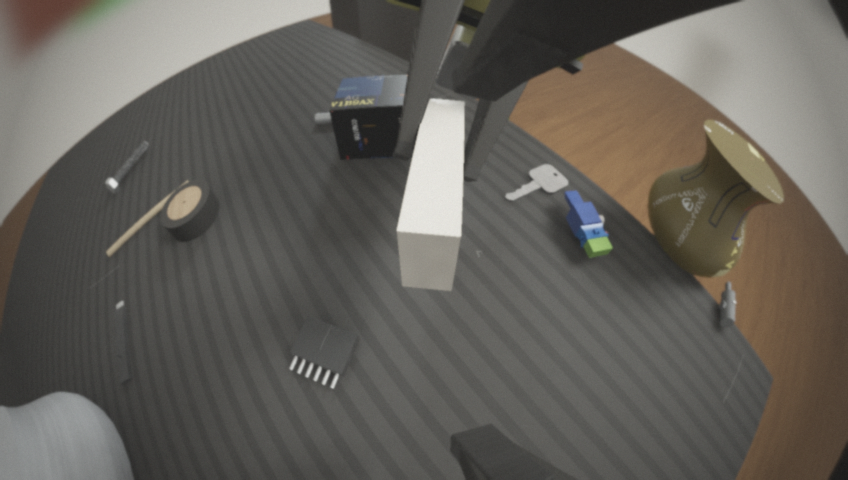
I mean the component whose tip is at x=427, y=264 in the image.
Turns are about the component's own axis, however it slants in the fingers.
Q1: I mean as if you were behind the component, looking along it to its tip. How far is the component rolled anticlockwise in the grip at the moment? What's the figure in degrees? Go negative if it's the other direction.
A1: -18

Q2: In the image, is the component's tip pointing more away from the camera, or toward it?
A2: Toward

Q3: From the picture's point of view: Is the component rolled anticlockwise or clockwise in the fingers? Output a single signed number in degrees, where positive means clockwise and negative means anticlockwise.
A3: -18

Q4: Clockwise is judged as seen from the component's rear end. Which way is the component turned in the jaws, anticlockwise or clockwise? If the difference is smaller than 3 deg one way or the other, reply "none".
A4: Clockwise
